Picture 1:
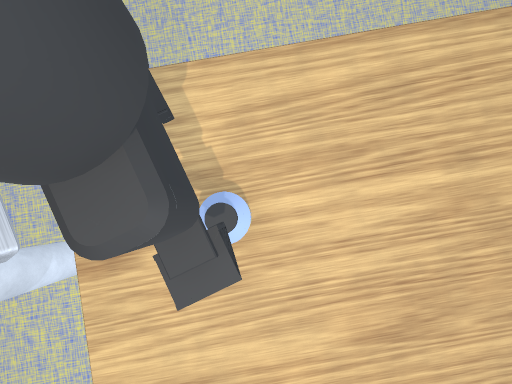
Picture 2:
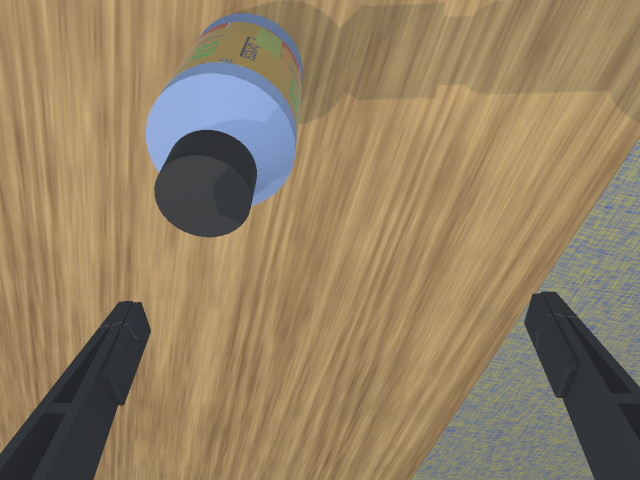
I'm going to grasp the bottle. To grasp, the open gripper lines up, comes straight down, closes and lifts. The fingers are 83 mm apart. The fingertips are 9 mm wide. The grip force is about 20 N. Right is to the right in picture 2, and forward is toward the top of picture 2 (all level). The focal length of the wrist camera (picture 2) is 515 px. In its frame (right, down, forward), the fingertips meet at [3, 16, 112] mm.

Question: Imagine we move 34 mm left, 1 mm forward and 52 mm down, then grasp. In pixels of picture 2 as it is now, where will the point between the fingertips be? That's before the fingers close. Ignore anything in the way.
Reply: [218, 183]

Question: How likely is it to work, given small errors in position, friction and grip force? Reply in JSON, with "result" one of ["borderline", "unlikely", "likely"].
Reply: {"result": "likely"}

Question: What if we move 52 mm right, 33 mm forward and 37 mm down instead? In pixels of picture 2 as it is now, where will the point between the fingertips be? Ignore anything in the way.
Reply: [555, 103]

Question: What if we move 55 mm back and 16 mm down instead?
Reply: [331, 403]

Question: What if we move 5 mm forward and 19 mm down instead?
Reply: [335, 239]

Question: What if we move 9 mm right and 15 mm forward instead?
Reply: [379, 259]

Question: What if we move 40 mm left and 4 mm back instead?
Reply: [156, 323]

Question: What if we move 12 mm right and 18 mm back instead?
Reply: [385, 366]
